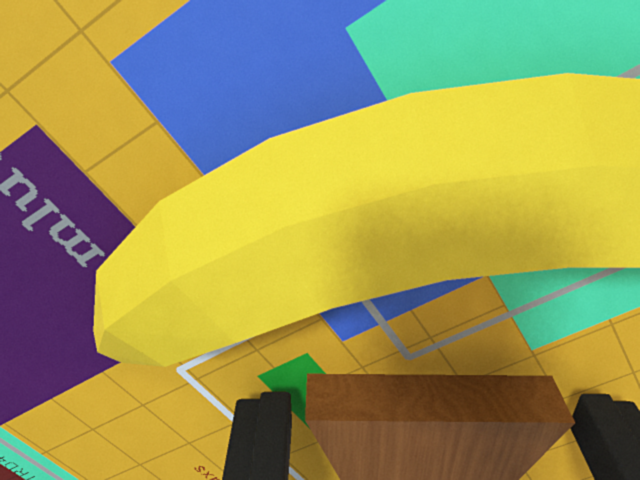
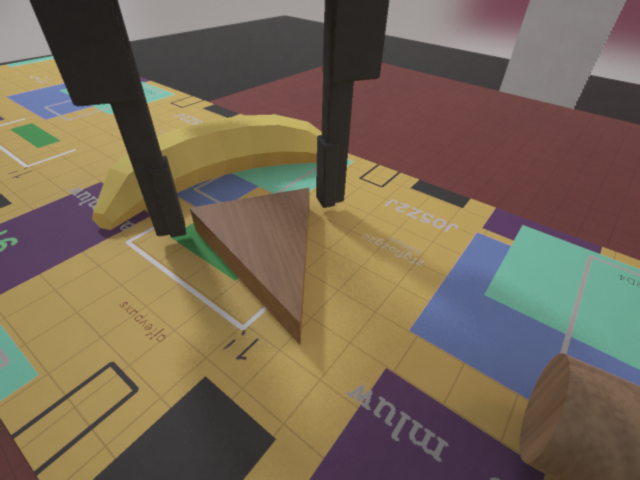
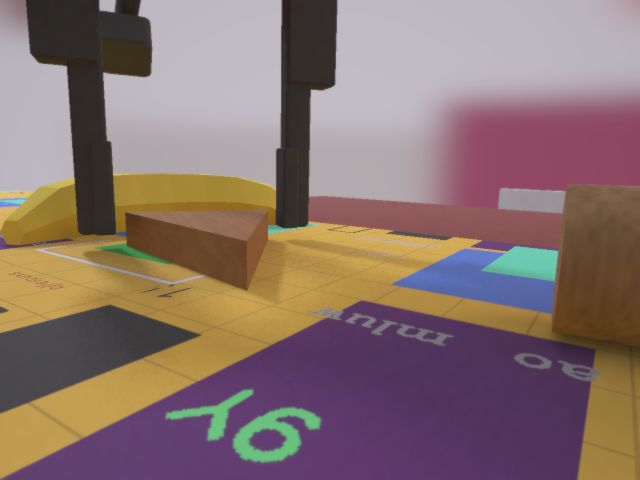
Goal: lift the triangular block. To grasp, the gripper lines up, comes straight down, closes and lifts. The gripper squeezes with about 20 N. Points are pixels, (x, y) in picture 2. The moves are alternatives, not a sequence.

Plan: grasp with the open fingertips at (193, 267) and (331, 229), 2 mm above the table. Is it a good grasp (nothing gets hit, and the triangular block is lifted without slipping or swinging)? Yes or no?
Yes

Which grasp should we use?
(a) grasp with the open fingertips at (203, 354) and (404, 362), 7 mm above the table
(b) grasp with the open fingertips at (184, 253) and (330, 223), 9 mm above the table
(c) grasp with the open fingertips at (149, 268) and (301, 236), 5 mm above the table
(b)

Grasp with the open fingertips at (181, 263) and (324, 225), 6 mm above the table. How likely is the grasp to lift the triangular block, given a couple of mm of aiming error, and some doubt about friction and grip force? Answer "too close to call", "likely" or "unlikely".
likely

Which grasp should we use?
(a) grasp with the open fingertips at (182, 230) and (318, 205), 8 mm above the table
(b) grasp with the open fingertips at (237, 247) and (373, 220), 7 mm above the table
(a)

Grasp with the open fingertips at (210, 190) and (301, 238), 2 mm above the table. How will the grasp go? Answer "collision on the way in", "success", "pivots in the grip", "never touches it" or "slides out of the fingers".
collision on the way in
